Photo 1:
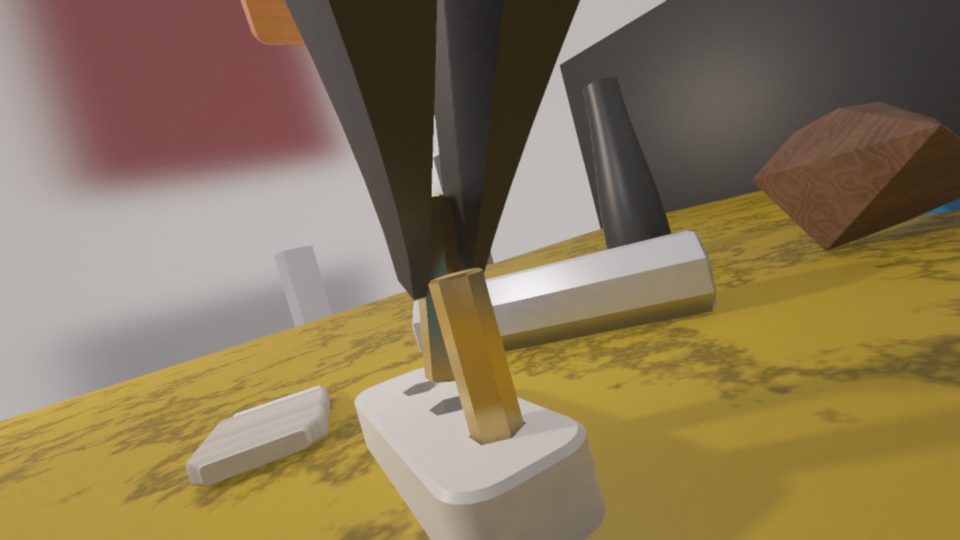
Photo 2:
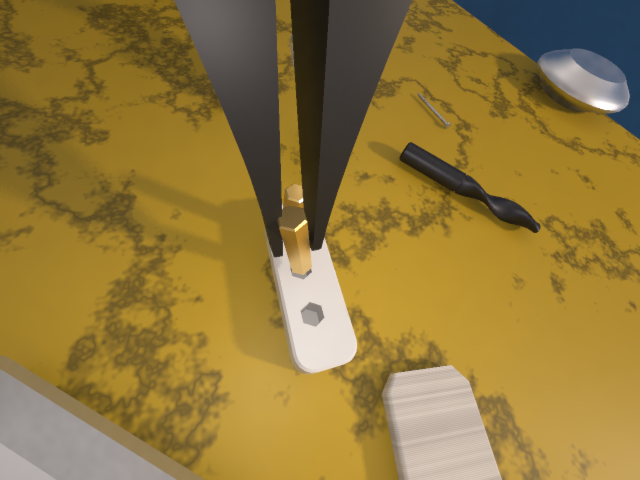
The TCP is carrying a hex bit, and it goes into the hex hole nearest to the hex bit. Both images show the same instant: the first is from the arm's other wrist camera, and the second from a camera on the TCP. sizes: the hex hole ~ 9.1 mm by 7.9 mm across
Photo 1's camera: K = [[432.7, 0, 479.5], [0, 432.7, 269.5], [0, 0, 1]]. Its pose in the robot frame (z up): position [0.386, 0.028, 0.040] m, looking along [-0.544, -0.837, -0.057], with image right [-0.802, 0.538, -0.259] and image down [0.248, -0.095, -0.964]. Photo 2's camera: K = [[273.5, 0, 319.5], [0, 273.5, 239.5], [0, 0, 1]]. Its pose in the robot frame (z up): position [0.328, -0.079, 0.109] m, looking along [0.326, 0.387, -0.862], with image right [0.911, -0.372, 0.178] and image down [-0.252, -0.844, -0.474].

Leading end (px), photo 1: [447, 378]
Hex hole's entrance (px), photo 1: [451, 404]
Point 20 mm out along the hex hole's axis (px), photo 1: [423, 302]
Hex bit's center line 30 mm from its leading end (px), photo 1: [433, 220]
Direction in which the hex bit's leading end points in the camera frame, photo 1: [0.09, 1.00, -0.03]
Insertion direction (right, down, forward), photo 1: [0.26, 0.96, 0.06]
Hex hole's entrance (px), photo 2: [300, 268]
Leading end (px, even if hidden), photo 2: [301, 265]
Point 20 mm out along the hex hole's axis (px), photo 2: [308, 244]
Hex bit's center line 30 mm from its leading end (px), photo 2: [293, 225]
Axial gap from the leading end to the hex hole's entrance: 4.9 mm
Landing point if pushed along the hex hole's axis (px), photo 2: [299, 270]
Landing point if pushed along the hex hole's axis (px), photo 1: [453, 402]
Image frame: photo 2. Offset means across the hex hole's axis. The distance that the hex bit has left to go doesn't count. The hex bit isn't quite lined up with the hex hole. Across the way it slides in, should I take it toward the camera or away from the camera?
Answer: away
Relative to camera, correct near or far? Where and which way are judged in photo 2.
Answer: Far
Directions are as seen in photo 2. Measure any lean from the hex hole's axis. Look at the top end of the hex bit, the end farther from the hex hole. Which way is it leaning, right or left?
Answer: Left
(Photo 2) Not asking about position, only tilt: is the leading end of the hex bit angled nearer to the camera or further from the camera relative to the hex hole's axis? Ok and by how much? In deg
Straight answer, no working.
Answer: Further, 5.4°
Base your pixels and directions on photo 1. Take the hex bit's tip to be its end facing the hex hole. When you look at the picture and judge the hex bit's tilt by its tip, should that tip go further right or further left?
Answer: The tip should go further right.
